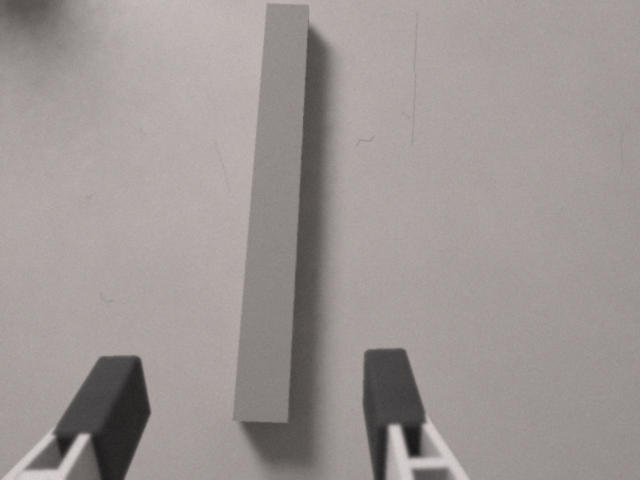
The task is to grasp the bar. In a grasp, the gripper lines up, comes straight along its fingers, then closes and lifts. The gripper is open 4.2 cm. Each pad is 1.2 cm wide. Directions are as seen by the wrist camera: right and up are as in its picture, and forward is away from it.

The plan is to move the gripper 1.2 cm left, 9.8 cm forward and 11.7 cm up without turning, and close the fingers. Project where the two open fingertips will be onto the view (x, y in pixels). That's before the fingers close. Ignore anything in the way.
(202, 13) and (309, 12)

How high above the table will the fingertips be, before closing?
5.4 cm

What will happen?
The fingers miss it, and close on air.
